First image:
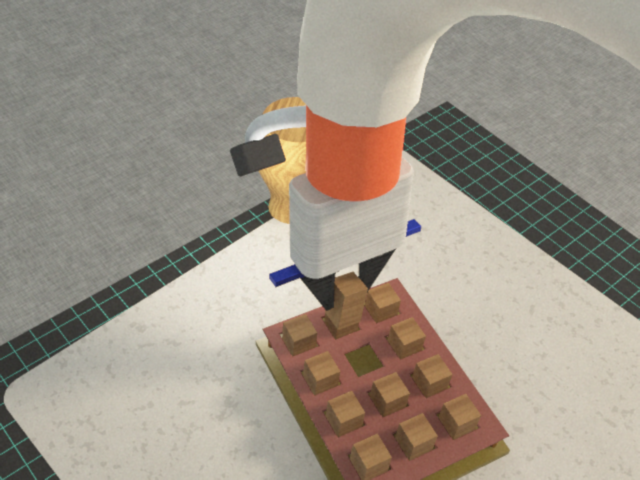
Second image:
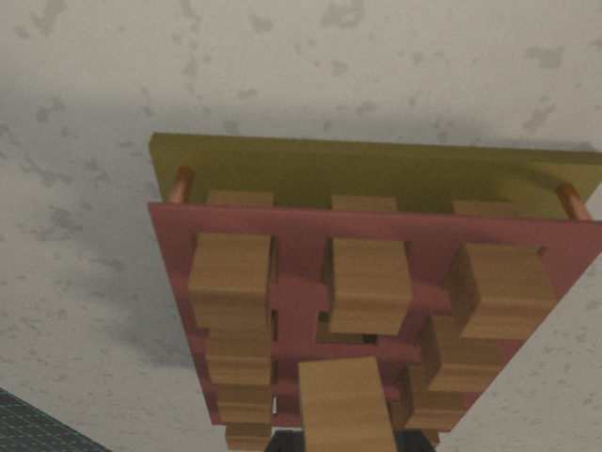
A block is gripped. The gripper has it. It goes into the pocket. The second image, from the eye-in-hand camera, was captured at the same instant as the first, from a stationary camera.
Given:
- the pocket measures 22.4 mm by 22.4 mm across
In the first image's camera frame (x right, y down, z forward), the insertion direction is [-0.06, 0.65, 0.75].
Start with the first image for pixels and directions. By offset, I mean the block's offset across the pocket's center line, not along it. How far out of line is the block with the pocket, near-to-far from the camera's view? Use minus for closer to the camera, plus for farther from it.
+15 mm

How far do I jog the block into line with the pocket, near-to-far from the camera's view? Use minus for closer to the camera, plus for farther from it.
-15 mm

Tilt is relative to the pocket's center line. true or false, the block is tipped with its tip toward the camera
true

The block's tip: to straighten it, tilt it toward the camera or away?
Away, by 7°.

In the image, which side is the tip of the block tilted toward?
Left

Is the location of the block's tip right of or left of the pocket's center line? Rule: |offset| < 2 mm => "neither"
Left
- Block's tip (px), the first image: (342, 317)
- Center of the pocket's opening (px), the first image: (364, 359)
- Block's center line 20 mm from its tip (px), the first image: (346, 298)
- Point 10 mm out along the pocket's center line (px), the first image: (365, 352)
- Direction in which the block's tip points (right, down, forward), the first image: [-0.11, 0.74, 0.67]
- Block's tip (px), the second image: (335, 378)
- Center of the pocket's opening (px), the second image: (348, 331)
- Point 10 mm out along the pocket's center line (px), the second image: (350, 357)
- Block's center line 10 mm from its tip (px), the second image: (340, 415)
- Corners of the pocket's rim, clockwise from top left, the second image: (318, 312), (386, 315), (375, 347), (314, 345)
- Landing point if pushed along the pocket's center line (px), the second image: (331, 289)
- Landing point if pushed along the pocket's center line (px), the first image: (339, 338)
